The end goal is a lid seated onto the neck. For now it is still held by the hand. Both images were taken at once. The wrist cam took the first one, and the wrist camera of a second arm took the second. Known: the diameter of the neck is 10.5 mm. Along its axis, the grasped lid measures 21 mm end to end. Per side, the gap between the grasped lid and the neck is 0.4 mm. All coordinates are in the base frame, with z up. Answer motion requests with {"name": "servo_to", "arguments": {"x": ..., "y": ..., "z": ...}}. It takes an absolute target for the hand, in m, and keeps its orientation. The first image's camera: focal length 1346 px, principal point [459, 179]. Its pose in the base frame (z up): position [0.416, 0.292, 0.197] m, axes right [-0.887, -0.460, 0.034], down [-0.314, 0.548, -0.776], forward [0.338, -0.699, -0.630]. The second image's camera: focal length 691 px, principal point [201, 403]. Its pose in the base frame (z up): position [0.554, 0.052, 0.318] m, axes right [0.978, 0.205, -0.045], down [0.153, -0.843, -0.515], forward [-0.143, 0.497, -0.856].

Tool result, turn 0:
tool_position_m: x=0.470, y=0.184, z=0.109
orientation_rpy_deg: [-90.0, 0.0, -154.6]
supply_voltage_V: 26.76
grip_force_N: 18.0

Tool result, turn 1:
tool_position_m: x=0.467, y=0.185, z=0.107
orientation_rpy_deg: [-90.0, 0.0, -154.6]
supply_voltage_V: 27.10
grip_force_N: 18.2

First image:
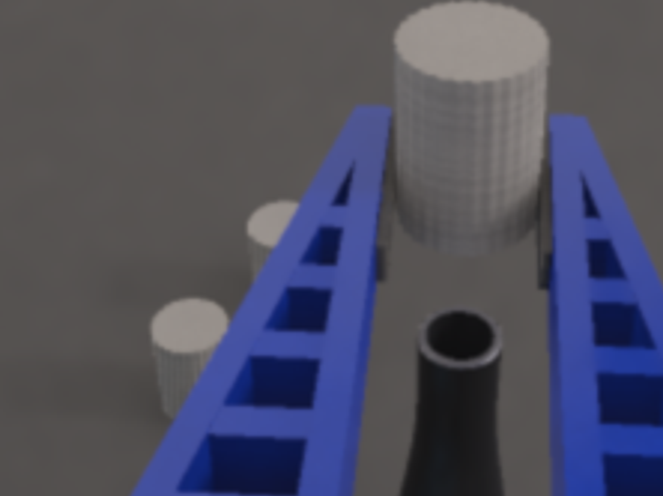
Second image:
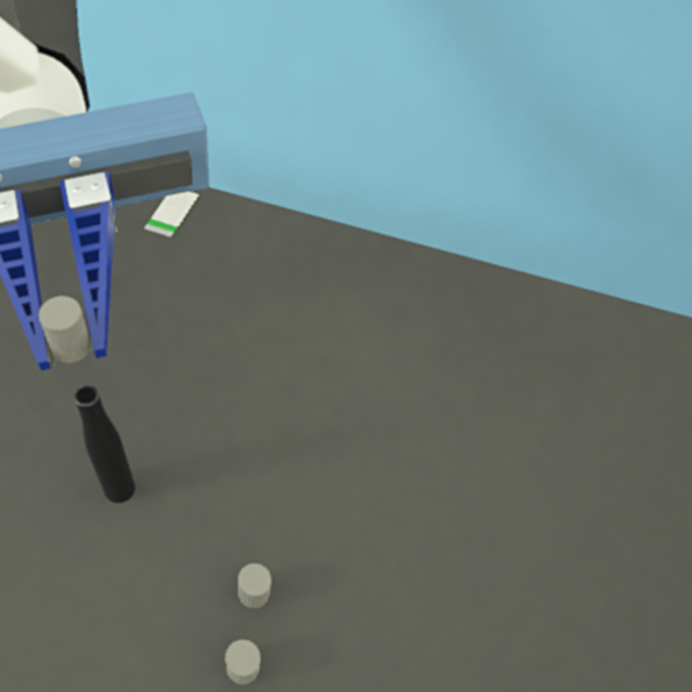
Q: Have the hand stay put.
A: {"name": "servo_to", "arguments": {"x": 0.467, "y": 0.185, "z": 0.107}}
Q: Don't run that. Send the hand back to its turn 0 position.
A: {"name": "servo_to", "arguments": {"x": 0.470, "y": 0.184, "z": 0.109}}
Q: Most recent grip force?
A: 18.2 N
